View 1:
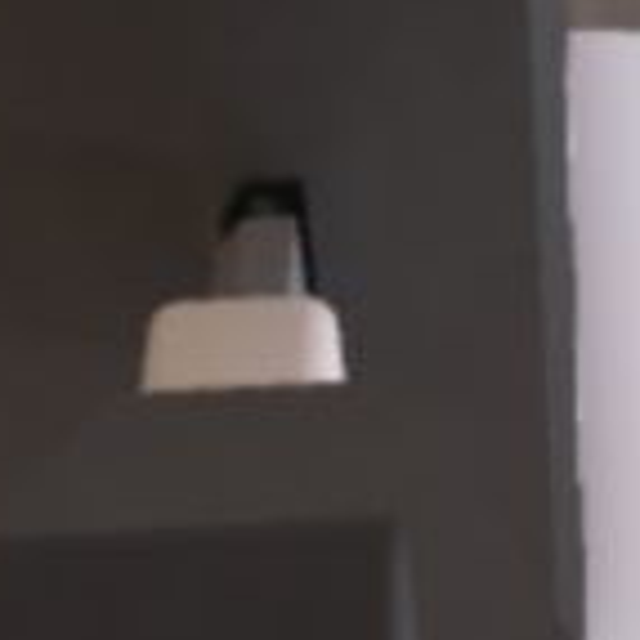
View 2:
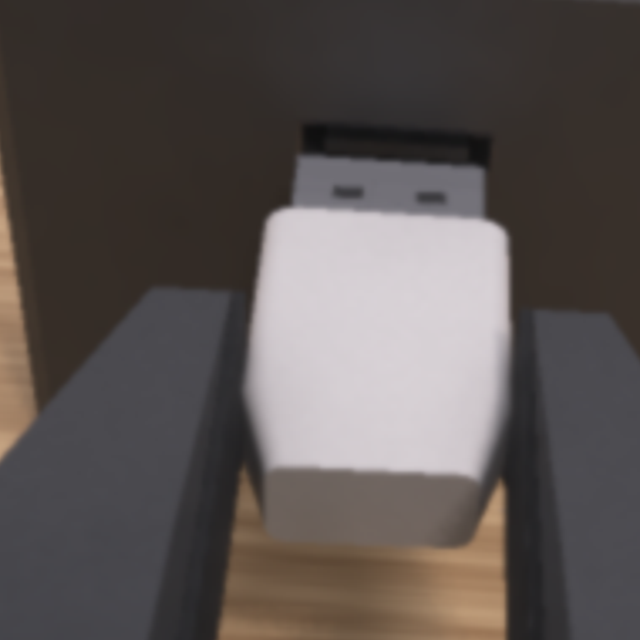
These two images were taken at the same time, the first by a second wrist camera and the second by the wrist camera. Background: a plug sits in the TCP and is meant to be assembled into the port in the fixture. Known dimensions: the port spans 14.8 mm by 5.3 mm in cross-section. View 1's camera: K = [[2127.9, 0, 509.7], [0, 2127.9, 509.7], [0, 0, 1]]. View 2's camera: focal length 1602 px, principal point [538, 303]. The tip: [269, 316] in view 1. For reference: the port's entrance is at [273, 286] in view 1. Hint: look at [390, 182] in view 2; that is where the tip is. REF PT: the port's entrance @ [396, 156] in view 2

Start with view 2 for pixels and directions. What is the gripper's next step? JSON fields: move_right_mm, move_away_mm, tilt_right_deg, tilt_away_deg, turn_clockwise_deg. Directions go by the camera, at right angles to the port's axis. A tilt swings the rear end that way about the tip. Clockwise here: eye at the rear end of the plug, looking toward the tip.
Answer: {"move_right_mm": 0.4, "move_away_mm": 0.0, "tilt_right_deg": 0, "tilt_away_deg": 0, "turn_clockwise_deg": 0}
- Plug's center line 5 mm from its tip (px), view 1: [264, 372]
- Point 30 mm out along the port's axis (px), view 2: [380, 441]
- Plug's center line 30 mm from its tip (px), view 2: [373, 479]
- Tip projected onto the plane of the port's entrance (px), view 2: [392, 156]
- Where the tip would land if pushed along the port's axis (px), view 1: [272, 282]
